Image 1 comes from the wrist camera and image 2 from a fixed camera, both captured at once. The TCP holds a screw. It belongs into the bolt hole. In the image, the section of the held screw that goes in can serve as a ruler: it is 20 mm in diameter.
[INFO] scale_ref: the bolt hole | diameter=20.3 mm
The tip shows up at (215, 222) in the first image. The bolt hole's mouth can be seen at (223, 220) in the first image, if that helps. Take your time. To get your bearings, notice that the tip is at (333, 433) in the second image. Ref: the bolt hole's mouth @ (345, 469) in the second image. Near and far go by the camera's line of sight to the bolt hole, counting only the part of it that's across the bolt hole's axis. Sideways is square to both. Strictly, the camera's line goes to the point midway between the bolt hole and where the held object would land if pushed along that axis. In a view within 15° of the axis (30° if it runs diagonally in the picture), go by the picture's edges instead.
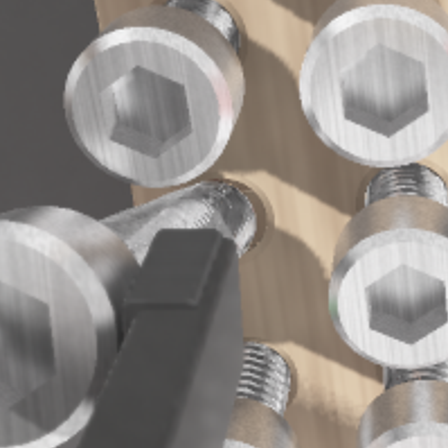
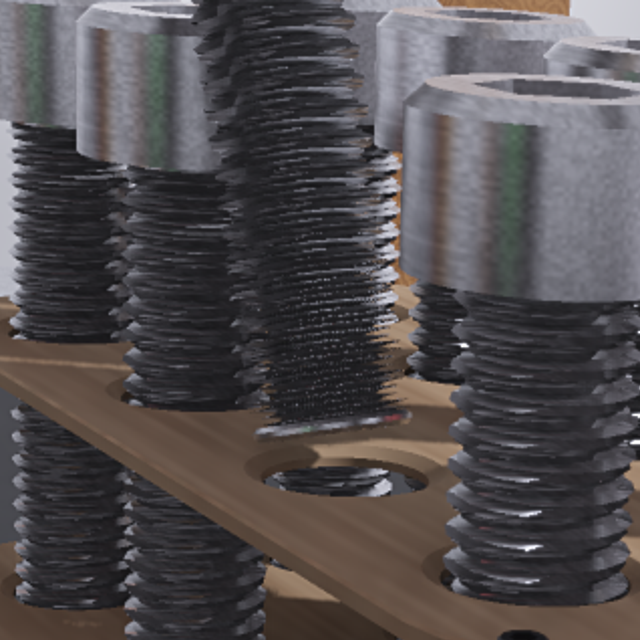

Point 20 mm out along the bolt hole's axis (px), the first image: (210, 257)
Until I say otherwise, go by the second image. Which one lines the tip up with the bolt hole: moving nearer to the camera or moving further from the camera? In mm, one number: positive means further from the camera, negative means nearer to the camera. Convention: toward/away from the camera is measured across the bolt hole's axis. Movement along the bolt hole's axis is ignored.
-0.8
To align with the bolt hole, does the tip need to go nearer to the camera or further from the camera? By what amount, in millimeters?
Nearer, 0.8 mm
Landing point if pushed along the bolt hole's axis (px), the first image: (218, 215)
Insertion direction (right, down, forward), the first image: [0.00, -0.38, 0.93]
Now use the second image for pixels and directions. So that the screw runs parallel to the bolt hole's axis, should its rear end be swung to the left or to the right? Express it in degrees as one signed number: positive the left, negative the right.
-10
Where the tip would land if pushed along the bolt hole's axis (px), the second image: (332, 467)
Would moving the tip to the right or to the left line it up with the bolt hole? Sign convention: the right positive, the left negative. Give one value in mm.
1.5
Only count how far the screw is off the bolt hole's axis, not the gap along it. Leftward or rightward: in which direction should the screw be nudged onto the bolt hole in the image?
Rightward
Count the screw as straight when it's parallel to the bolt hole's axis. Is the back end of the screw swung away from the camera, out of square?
Yes
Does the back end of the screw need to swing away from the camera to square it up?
No
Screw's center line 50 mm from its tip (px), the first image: (155, 254)
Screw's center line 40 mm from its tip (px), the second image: (285, 99)
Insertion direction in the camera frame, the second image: [-0.06, 0.95, 0.30]
